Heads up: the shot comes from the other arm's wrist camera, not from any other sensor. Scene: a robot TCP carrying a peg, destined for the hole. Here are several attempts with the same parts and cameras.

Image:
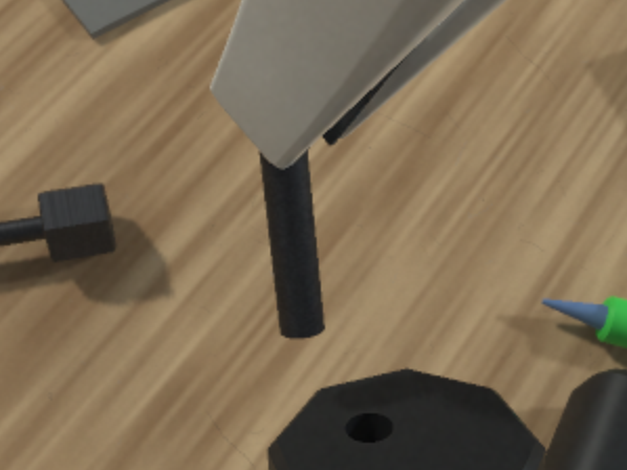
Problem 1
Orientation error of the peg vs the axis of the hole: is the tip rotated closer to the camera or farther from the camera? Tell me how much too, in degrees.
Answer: 9° closer
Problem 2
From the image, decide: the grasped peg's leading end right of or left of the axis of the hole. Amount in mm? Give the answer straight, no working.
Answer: 8.7 mm left
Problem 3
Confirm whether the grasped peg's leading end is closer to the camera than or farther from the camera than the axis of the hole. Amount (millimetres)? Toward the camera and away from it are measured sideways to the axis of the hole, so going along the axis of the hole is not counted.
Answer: 6.9 mm farther
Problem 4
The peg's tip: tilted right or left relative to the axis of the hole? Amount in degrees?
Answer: 2° right
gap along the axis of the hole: 12.3 mm

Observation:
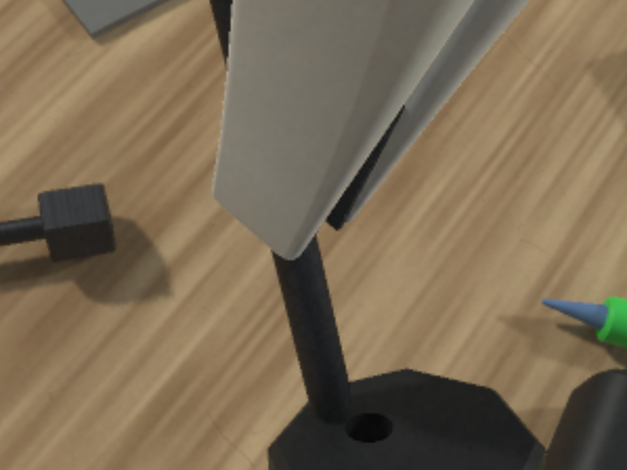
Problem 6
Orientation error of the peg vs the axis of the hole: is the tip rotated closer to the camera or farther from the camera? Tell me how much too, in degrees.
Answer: 5° closer
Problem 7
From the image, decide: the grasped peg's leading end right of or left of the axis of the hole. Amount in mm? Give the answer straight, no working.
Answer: 5.2 mm left
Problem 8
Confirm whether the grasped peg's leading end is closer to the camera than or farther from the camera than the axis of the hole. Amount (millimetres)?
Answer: 4.1 mm farther
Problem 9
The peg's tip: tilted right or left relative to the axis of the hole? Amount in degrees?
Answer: 9° right
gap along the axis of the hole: 1.6 mm

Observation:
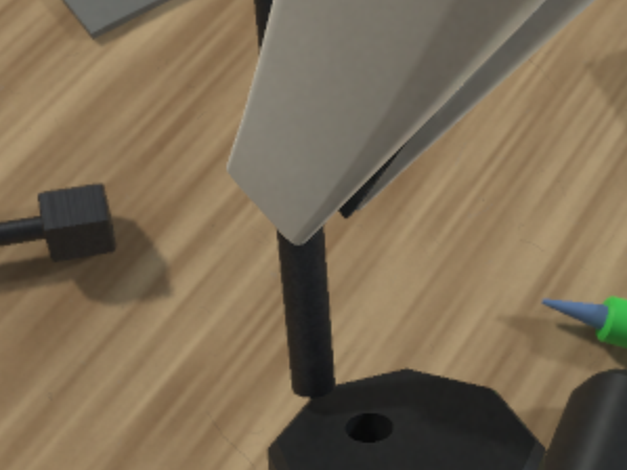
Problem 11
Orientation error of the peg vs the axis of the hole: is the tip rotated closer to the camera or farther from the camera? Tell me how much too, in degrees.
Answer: 3° closer
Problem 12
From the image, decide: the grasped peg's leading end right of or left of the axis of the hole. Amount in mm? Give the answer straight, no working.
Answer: 7.6 mm left
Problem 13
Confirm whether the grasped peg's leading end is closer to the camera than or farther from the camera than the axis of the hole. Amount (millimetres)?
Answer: 6.4 mm farther
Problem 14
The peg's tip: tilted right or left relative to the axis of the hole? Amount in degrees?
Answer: 1° right
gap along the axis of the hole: 3.0 mm

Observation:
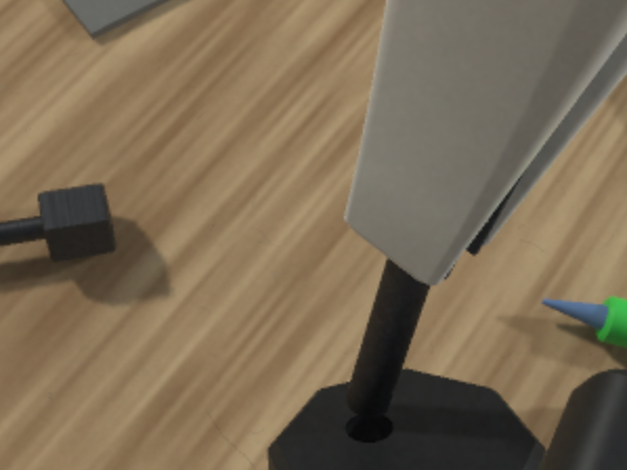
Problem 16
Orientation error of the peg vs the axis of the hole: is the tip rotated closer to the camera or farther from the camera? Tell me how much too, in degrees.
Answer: 10° farther
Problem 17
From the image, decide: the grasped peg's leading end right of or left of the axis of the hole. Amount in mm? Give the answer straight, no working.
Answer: 0.2 mm left
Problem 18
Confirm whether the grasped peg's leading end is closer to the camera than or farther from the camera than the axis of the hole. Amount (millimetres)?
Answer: 2.4 mm farther
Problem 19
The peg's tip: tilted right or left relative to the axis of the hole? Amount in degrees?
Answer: 14° left
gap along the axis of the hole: 2.7 mm

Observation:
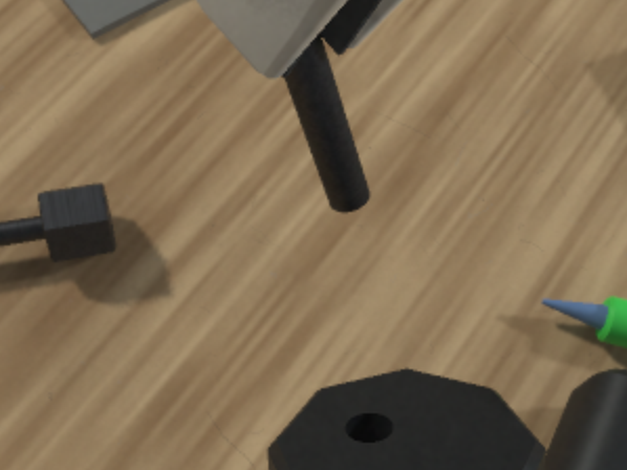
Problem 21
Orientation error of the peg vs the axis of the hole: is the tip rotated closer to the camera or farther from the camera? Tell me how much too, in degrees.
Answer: 17° farther
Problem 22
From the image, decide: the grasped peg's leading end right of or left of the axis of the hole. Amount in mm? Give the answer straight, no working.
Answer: 1.9 mm left
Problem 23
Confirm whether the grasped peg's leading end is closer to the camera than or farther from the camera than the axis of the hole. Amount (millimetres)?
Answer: 22.3 mm farther
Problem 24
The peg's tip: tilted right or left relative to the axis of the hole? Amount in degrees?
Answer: 13° right
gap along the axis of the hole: 25.2 mm

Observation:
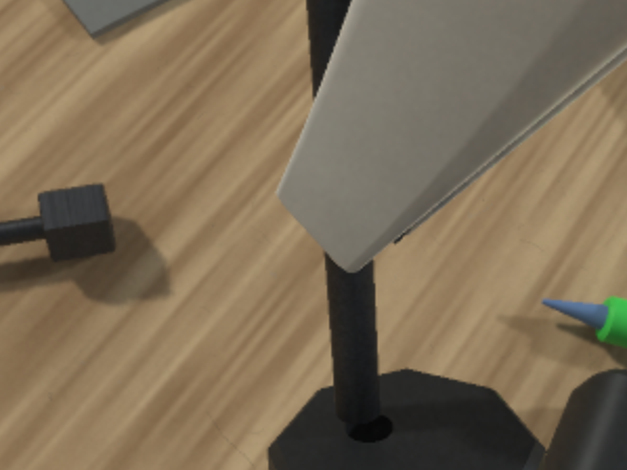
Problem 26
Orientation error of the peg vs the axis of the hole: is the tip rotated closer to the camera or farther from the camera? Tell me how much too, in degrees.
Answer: 1° closer
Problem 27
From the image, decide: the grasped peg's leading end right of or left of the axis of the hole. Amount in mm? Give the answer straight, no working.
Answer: 1.5 mm left
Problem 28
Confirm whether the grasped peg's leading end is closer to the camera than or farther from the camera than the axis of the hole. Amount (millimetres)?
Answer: 1.2 mm farther
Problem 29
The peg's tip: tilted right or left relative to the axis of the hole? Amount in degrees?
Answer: 1° right
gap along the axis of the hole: 2.0 mm

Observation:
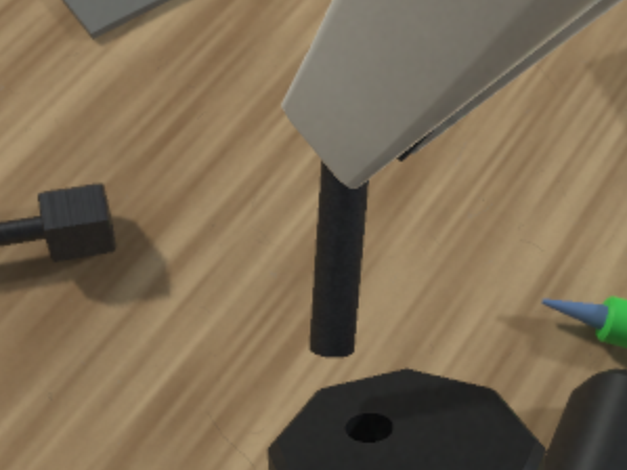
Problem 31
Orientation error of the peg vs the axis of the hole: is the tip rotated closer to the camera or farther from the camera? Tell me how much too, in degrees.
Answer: 8° closer
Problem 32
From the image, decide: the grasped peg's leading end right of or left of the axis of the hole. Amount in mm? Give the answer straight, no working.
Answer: 4.8 mm left
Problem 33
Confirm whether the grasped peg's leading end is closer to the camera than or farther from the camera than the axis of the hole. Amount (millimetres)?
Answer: 3.9 mm farther
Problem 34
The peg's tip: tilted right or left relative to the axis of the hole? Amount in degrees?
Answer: 6° left
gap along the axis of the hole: 10.9 mm

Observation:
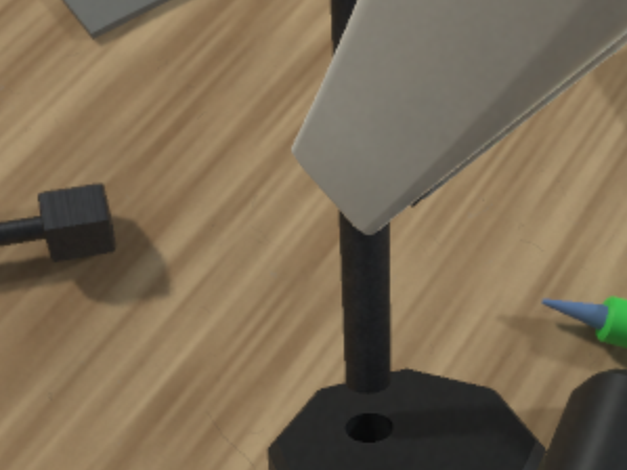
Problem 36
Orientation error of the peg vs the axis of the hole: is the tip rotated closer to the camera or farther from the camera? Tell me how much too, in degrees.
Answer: 0°
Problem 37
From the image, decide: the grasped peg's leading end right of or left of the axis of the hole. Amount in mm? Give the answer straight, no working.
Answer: 0.0 mm
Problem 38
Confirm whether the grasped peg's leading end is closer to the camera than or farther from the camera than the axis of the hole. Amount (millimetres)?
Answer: 0.0 mm
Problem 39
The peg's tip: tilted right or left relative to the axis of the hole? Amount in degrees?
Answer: 0°
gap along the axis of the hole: 8.0 mm
